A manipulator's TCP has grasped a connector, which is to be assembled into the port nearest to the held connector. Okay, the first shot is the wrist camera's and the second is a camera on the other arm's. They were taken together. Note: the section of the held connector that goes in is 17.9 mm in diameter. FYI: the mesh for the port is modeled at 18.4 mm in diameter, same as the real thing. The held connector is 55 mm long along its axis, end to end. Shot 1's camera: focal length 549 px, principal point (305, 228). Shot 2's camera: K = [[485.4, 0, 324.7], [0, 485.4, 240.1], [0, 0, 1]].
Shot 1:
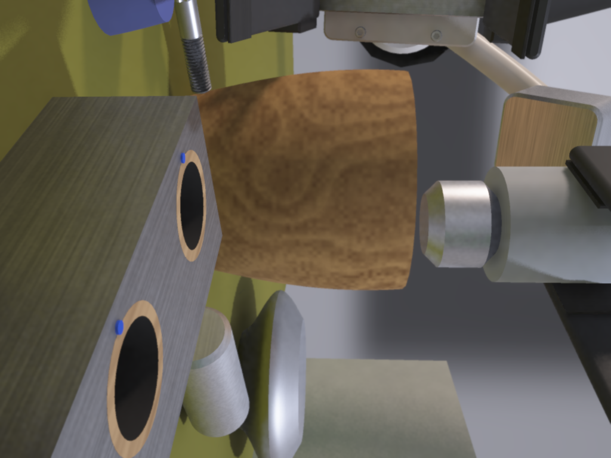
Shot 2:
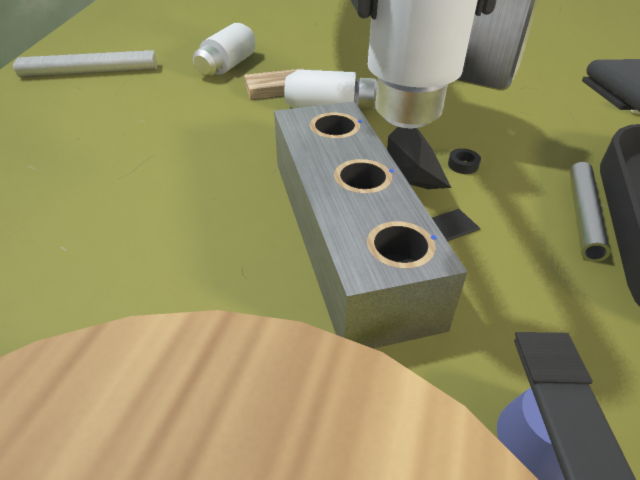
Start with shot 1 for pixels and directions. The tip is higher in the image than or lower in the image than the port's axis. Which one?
lower
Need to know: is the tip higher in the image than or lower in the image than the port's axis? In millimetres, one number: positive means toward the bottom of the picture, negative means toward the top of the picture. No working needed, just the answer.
3
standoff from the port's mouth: 48 mm
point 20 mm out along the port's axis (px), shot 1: (288, 206)
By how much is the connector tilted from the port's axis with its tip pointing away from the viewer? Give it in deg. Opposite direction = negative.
0
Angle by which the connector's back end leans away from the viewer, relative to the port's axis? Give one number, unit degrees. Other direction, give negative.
0
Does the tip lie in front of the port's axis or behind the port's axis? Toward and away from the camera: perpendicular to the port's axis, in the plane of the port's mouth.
behind
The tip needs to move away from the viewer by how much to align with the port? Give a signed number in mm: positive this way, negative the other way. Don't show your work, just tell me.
-2
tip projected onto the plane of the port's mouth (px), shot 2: (389, 244)
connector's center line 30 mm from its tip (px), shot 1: (572, 224)
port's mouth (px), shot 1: (192, 206)
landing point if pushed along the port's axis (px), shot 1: (195, 222)
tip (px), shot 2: (407, 116)
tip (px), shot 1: (423, 223)
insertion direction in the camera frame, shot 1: [-1.00, -0.01, 0.06]
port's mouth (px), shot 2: (401, 243)
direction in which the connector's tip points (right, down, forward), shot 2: [-0.01, 0.73, 0.68]
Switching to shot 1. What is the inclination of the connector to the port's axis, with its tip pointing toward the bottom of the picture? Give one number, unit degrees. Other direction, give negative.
0
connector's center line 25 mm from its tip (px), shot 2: (421, 21)
